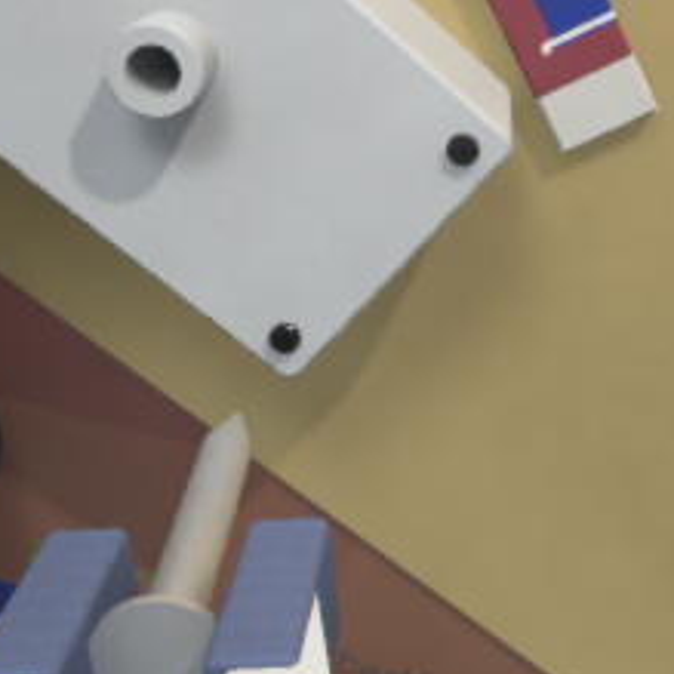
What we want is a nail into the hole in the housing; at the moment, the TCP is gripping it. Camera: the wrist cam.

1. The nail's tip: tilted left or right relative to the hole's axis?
Left
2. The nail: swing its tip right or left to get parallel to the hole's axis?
Right
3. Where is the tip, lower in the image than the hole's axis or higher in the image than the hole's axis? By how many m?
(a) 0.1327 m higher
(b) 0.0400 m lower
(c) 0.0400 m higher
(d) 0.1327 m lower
b
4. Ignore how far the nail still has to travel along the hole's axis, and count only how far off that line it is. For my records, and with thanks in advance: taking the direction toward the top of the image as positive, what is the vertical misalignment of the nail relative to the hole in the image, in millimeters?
-40.0 mm
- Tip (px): (237, 415)
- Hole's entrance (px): (153, 71)
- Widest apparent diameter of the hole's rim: 58 px
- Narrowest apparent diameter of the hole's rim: 52 px
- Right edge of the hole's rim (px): (180, 71)
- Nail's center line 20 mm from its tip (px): (210, 501)
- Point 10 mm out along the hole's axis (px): (130, 89)
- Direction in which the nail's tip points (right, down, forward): [-0.10, -0.32, 0.94]
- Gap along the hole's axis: 0.0147 m
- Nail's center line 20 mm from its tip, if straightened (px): (201, 502)
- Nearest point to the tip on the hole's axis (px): (118, 98)
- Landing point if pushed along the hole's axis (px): (259, 363)
